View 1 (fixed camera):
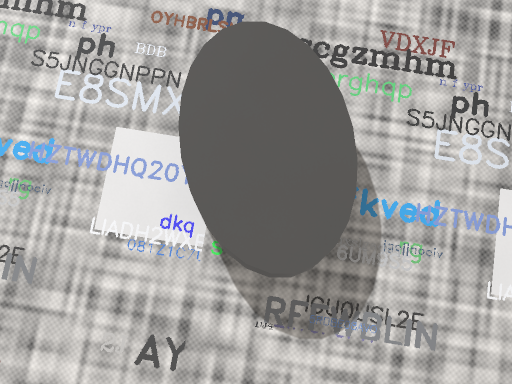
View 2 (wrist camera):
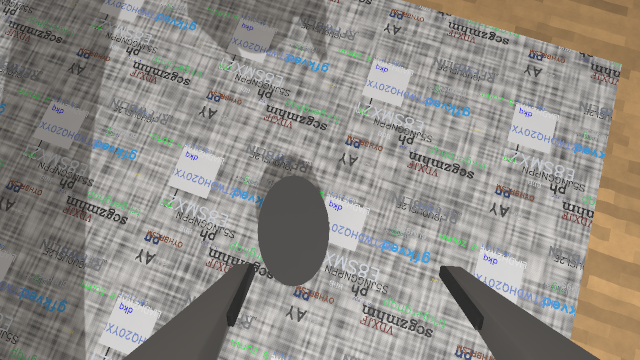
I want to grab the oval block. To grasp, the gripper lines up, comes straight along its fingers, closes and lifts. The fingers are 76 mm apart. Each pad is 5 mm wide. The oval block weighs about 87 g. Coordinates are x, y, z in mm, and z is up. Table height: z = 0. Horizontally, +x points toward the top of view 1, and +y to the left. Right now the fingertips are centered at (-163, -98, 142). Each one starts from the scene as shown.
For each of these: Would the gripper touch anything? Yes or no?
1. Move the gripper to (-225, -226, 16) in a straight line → No
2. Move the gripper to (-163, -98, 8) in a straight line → Yes
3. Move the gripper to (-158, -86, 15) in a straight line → Yes
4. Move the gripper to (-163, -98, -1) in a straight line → Yes
